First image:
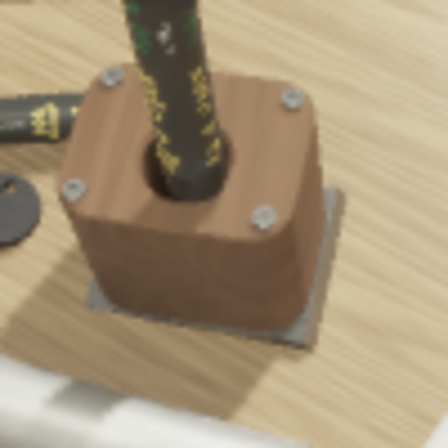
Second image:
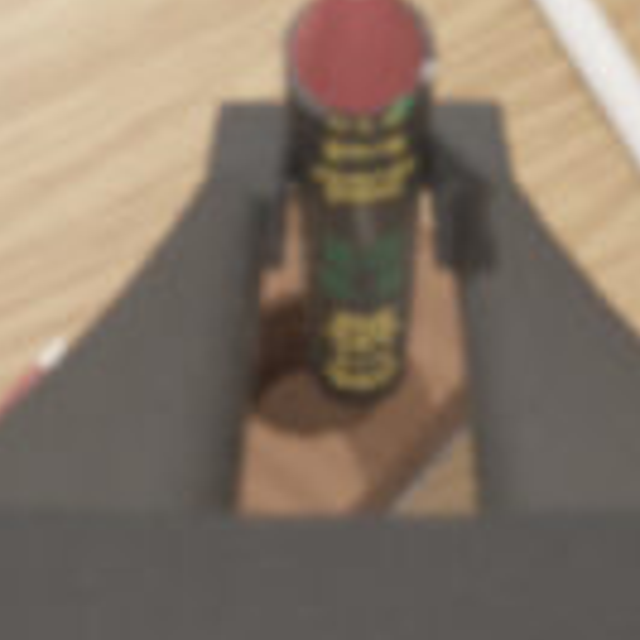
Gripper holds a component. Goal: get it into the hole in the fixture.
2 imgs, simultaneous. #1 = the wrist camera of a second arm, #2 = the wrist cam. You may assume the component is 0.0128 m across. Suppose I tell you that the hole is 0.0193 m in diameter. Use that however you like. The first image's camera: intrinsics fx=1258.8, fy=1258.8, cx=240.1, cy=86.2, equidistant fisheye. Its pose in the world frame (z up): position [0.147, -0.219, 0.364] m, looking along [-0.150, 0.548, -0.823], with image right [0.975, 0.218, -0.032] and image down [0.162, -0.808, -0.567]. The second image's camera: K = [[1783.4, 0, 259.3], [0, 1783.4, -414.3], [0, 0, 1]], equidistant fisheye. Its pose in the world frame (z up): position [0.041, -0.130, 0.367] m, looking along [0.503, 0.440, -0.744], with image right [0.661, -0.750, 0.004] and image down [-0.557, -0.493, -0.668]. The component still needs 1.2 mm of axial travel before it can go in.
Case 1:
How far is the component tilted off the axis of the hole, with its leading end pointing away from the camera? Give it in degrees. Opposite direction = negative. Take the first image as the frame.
-0.4
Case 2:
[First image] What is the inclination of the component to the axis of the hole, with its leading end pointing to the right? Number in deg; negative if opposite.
-1.4
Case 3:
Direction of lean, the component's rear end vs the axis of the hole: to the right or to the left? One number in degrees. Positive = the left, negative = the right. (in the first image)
-1.4
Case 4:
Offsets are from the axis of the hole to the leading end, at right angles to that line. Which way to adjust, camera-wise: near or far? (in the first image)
Far.
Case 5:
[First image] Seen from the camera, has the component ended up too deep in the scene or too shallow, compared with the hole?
Too shallow
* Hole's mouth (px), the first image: (184, 159)
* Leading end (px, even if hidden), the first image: (197, 179)
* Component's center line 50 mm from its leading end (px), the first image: (165, 27)
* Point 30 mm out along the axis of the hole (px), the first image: (161, 75)
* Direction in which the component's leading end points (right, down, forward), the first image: [0.09, 0.59, 0.80]
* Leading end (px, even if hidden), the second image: (358, 362)
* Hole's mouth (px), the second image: (307, 365)
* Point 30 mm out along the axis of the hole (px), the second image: (301, 305)
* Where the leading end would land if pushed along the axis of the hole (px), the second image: (358, 364)
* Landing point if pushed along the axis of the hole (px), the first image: (198, 182)
